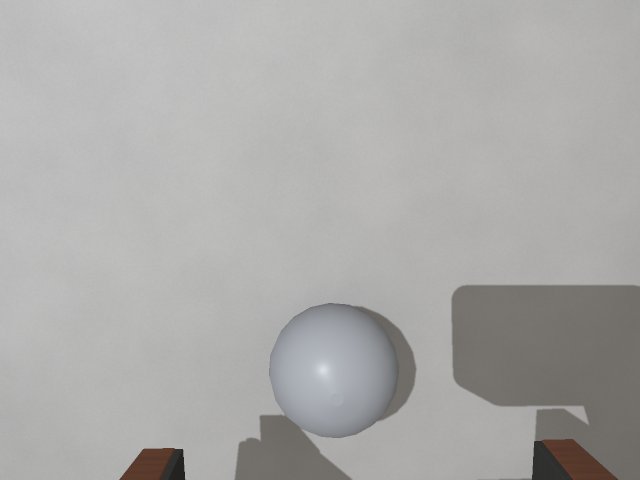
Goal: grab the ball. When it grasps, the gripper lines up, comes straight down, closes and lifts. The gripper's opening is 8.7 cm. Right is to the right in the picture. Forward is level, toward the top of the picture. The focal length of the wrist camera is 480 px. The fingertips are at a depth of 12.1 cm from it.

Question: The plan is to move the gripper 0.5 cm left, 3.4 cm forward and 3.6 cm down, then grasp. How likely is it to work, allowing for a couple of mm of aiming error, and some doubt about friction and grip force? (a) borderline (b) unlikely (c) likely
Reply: b

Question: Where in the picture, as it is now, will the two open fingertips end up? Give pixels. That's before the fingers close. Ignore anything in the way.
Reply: [196, 303] and [473, 297]

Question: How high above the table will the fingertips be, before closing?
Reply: 3.0 cm
